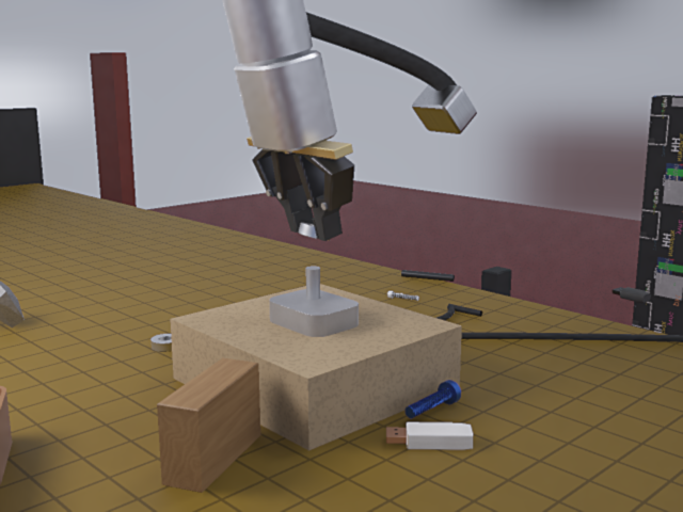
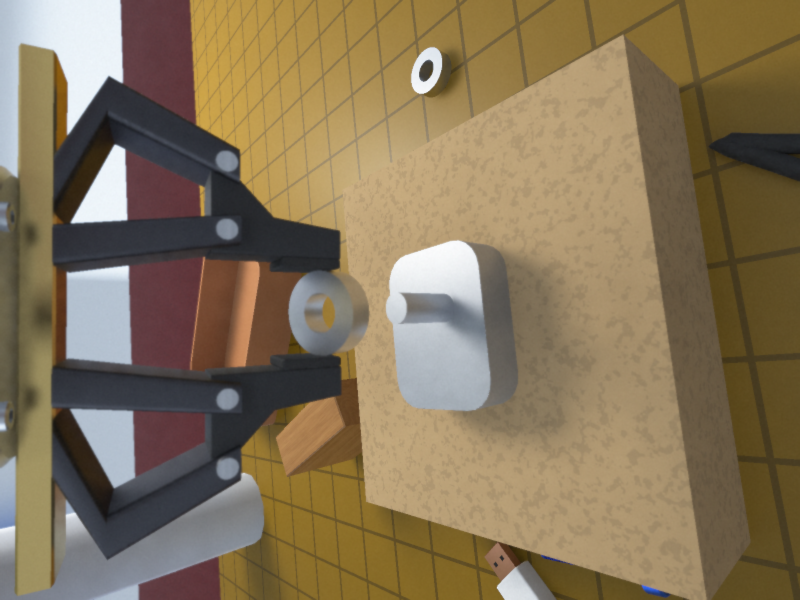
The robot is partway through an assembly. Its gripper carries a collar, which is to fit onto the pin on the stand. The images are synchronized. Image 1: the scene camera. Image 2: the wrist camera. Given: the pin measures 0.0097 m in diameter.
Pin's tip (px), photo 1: [313, 267]
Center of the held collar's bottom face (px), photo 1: [314, 236]
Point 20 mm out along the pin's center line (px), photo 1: [312, 239]
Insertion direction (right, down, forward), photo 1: [0.00, 0.97, 0.23]
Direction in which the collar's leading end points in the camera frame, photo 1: [-0.24, 0.97, 0.10]
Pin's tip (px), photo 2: [396, 308]
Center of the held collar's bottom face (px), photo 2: [337, 312]
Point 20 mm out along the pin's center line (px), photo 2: [341, 308]
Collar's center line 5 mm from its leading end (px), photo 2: [324, 312]
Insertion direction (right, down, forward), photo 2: [0.74, 0.01, 0.67]
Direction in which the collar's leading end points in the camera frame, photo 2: [0.53, -0.02, 0.85]
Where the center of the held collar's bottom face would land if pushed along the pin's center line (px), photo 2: [397, 311]
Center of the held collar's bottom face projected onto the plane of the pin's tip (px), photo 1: [314, 268]

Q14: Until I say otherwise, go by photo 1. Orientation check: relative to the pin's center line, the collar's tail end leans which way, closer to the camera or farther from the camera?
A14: Farther

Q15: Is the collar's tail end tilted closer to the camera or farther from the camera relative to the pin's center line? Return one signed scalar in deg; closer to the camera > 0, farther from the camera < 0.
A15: -7.4

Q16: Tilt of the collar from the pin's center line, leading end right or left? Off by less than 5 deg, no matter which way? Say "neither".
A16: Left

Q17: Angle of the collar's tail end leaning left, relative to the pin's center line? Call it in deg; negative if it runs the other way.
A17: -14.4

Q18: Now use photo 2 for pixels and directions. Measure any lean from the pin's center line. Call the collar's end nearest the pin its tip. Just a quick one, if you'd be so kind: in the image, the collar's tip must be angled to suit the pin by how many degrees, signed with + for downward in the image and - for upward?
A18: +2.0°
